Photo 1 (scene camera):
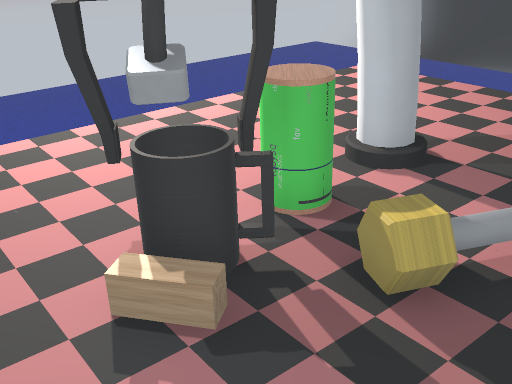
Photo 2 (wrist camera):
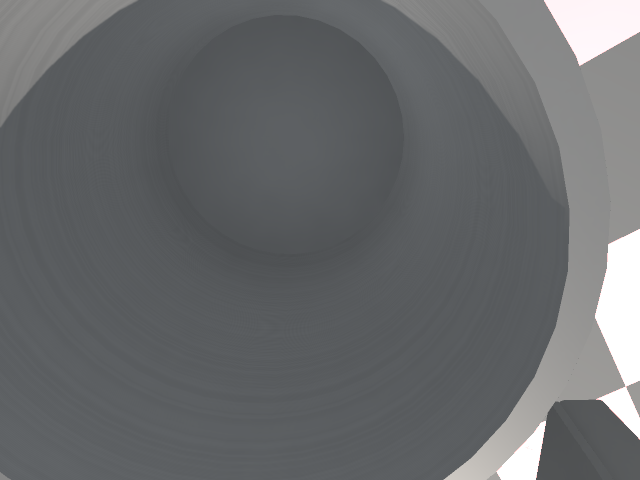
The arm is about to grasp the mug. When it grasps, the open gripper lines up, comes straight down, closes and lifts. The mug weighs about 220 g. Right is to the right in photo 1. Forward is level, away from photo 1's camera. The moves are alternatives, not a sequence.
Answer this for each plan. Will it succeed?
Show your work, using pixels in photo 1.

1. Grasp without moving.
Open fingertips: [120, 158] and [239, 149]
Their height above the table: 7.1 cm
Way in: clear.
The fingers overlap it by 2.7 cm from their tips.
They only catch its edge, so the first finger pushes it aside.
Answer: No

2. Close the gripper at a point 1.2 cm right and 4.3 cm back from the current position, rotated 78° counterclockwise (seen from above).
Open fingertips: [178, 202] and [199, 151]
Their height above the table: 7.1 cm
Way in: clear.
The fingers overlap it by 2.7 cm from their tips.
Width at the pads: 7.3 cm
Once gripped, the pads press on it head-on.
Weight: about 220 g
Center of mass: [196, 208], 0.4 cm horizontally from the middle of where it's gripped
The pads can hold that.
Answer: Yes

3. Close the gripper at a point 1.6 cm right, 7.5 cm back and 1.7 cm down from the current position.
Open fingertips: [123, 221] and [260, 207]
Their height above the table: 5.4 cm
Way in: clear.
The fingers overlap it by 4.4 cm from their tips.
They only catch its edge, so the first finger pushes it aside.
Answer: No

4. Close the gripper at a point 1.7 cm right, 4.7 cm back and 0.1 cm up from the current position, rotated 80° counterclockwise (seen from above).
Open fingertips: [188, 204] and [202, 152]
Their height above the table: 7.2 cm
Way in: clear.
The fingers overlap it by 2.6 cm from their tips.
Width at the pads: 7.2 cm
Once gripped, the pads press on it head-on.
Weight: about 220 g
Center of mass: [196, 208], 0.3 cm horizontally from the middle of where it's gripped
The pads can hold that.
Answer: Yes

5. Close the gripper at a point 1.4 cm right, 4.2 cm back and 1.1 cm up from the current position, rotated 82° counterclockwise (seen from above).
Open fingertips: [197, 138] and [185, 187]
Their height above the table: 8.2 cm
Way in: clear.
The fingers overlap it by 1.7 cm from their tips.
Width at the pads: 7.2 cm
Once gripped, the pads press on it head-on.
Weight: about 220 g
Center of mass: [196, 208], 0.3 cm horizontally from the middle of where it's gripped
The pads can hold that.
Answer: Yes

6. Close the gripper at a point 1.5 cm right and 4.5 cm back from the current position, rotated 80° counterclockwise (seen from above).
Open fingertips: [185, 203] and [200, 152]
Their height above the table: 7.1 cm
Way in: clear.
The fingers overlap it by 2.7 cm from their tips.
Width at the pads: 7.2 cm
Once gripped, the pads press on it head-on.
Weight: about 220 g
Center of mass: [196, 208], 0.2 cm horizontally from the middle of where it's gripped
The pads can hold that.
Answer: Yes
